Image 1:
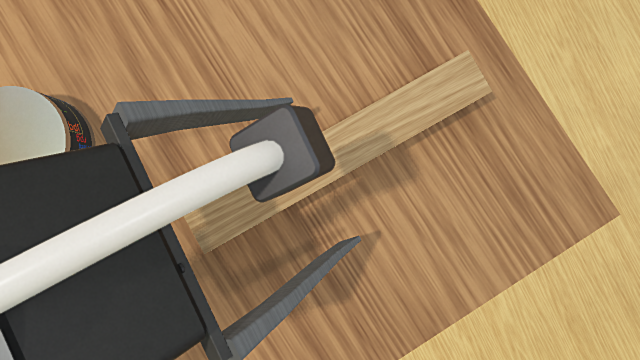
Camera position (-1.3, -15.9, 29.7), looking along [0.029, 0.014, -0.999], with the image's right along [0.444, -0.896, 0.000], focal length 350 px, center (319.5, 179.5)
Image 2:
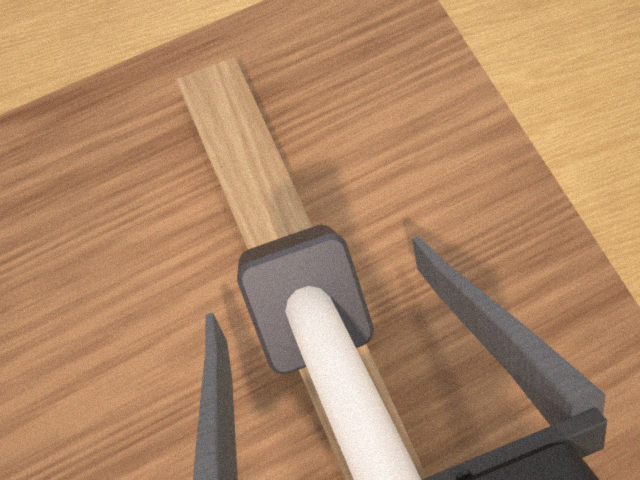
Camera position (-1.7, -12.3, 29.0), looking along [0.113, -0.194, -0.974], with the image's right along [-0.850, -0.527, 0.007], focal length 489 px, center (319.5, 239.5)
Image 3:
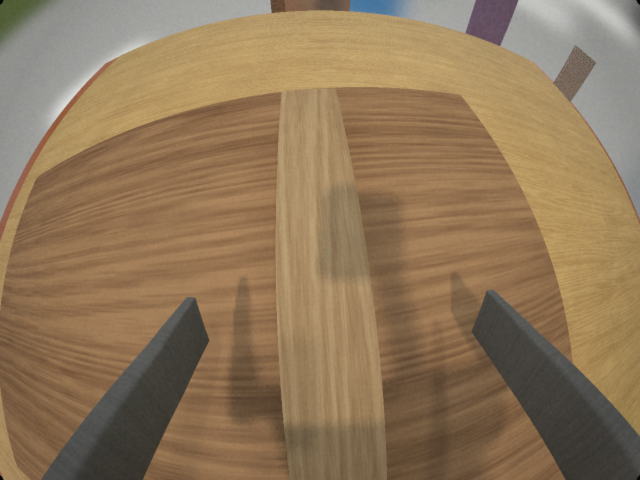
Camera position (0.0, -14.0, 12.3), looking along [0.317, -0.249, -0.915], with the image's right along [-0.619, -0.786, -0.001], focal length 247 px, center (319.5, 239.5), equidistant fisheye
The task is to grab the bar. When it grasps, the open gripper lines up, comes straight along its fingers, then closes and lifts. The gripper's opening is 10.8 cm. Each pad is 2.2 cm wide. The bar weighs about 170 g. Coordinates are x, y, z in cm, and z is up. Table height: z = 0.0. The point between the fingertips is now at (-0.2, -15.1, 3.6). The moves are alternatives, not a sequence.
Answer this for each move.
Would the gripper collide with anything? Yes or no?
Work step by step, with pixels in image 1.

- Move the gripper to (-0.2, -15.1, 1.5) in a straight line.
Path of the gripper's tip: (316, 173) to (317, 174)
Height above the table: 3.6 cm to 1.5 cm
Nothing is in the way.
Answer: No

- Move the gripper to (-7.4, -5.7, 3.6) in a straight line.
Path of the gripper's tip: (316, 173) to (161, 203)
Height above the table: 3.6 cm to 3.6 cm
Nothing is in the way.
Answer: No

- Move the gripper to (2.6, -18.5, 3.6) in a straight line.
Path of the gripper's tip: (316, 173) to (374, 159)
Height above the table: 3.6 cm to 3.6 cm
Nothing is in the way.
Answer: No
